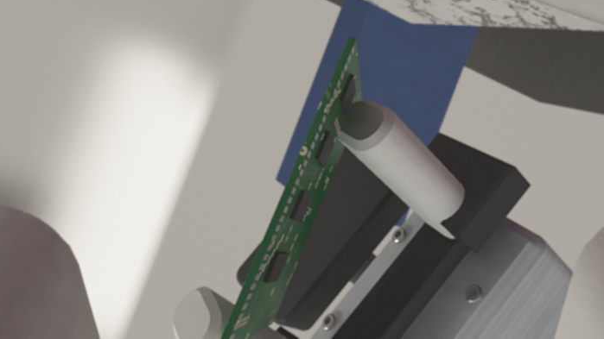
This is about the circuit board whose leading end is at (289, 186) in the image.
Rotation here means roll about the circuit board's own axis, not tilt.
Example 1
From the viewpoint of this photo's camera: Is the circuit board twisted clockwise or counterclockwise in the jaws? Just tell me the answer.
counterclockwise

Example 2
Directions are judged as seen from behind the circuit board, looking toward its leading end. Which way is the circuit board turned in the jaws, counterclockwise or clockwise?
clockwise

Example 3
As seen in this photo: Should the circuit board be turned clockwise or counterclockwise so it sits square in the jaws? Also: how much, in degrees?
clockwise, 18°

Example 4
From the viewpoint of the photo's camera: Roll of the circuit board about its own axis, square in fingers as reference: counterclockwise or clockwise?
counterclockwise
